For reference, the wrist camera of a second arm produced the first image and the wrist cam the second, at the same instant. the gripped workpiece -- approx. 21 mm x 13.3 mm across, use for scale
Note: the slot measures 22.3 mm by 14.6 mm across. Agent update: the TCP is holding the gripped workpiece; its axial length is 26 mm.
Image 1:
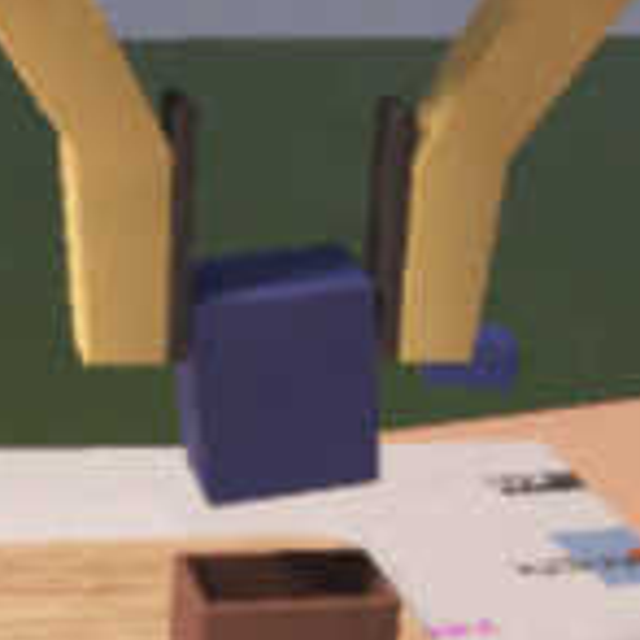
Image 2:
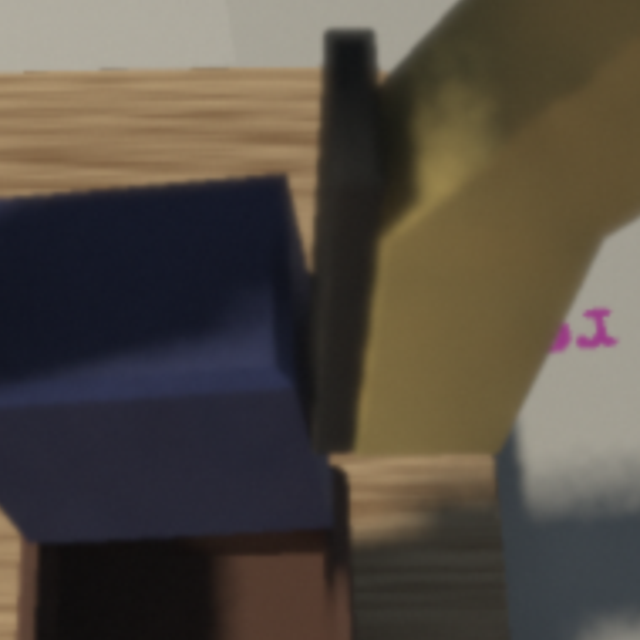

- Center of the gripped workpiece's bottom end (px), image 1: (282, 476)
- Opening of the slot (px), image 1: (286, 575)
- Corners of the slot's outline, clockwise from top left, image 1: (183, 555), (359, 549), (391, 596), (206, 604)
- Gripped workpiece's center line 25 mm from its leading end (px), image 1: (270, 279)
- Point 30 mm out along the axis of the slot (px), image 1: (300, 335)
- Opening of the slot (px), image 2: (185, 568)
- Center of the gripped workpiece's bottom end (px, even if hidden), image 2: (180, 449)
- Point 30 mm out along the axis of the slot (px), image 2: (169, 381)
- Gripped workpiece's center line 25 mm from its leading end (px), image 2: (106, 293)
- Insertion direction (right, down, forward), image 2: [0.04, 0.52, 0.85]
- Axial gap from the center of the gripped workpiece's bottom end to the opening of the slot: 11 mm
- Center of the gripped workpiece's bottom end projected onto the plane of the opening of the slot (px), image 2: (185, 512)
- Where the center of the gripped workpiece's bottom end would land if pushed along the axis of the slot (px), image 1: (277, 561)
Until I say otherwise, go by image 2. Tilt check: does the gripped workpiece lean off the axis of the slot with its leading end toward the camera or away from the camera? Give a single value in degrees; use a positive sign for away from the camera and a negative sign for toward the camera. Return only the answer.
4
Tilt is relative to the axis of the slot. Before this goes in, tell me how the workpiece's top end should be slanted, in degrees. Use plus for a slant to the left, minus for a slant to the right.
-8°
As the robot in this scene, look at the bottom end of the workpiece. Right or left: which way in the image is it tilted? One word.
right
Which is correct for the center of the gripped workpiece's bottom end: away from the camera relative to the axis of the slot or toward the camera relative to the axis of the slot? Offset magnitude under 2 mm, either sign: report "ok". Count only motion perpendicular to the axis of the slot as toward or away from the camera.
Away
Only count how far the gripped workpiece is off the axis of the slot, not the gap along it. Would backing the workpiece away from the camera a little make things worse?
Yes
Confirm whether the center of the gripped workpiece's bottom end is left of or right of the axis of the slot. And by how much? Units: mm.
0 mm
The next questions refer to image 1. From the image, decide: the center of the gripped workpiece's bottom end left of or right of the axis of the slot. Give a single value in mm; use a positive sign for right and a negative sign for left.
-1
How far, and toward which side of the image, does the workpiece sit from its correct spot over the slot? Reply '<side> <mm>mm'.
left 1mm
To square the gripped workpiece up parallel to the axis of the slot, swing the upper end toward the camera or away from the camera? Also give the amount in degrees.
Away, 6°
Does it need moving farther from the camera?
No.
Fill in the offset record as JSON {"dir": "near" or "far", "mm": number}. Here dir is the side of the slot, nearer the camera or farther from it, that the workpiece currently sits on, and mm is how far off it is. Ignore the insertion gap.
{"dir": "far", "mm": 4}
